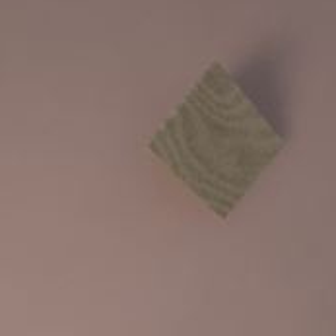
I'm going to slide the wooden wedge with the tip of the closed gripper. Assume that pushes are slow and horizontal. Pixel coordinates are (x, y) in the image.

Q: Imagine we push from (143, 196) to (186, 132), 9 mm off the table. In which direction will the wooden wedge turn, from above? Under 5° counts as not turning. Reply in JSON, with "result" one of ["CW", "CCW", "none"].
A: {"result": "CW"}
